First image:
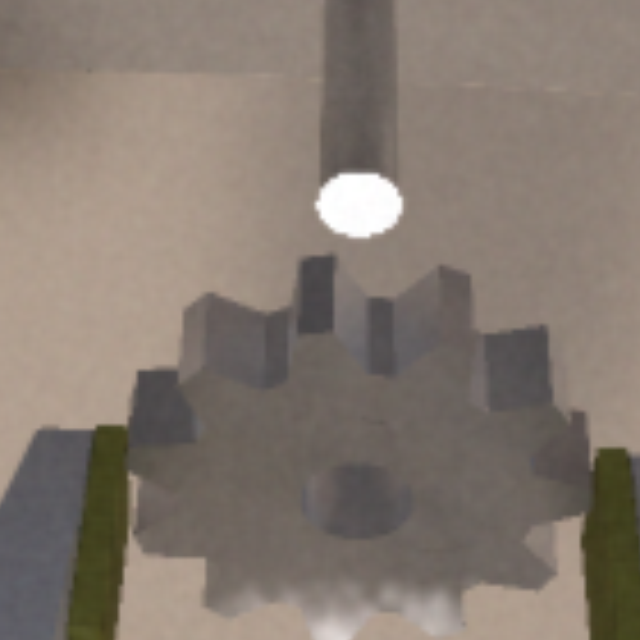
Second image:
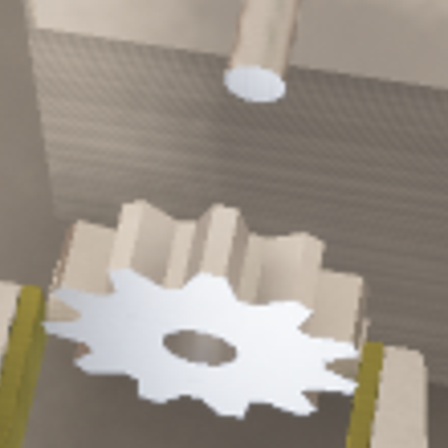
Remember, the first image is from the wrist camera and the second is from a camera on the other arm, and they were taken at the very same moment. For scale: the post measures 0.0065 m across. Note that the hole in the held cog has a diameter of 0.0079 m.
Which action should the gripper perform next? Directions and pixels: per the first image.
It's lined up and straight, so push it straight on.

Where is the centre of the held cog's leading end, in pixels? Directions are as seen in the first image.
x=358, y=424

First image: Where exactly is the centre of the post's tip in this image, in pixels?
x=359, y=204

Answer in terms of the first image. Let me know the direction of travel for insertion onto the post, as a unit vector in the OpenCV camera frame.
[0.08, -0.76, 0.64]

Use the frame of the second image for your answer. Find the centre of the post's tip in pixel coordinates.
x=255, y=84

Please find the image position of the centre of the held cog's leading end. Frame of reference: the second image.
x=213, y=283

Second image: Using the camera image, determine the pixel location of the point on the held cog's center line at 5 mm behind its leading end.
x=204, y=327

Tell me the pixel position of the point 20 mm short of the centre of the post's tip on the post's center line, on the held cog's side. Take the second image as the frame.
x=221, y=244

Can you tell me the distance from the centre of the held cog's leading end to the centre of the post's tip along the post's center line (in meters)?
0.024 m

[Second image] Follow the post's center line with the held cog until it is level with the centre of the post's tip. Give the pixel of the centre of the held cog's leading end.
x=254, y=85

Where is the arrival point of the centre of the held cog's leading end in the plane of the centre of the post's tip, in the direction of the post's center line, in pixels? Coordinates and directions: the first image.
x=360, y=202

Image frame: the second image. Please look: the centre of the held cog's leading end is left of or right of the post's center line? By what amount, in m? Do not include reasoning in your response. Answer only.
0.000 m

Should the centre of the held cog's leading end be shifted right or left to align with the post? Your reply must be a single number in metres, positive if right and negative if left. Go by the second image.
0.000
